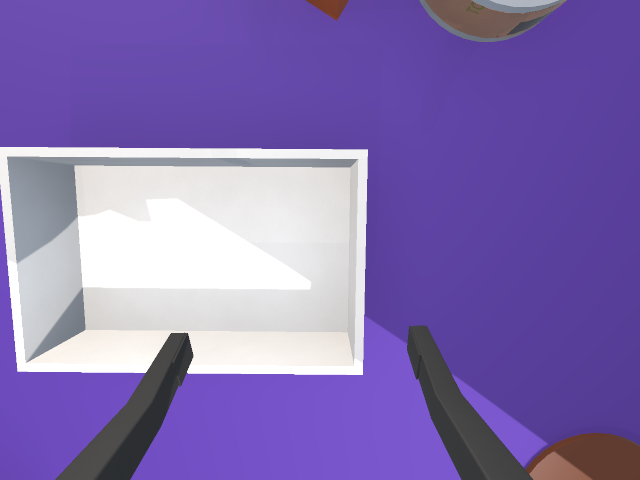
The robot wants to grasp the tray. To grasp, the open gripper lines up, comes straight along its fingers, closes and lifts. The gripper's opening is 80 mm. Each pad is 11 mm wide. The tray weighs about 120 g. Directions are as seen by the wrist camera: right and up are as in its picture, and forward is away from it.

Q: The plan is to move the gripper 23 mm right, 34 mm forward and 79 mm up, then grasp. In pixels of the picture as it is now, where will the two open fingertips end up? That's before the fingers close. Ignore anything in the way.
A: (266, 152) and (439, 146)

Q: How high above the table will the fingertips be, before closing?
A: 32 mm

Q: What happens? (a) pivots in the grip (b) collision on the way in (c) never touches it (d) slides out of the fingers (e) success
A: b

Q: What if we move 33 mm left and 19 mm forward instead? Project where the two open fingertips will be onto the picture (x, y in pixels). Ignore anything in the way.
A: (129, 331) and (317, 325)
